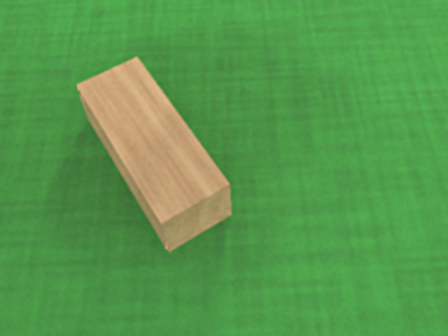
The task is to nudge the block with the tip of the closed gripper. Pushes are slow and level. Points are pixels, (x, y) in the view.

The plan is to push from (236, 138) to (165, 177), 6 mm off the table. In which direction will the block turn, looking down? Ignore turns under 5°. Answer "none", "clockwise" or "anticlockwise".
clockwise
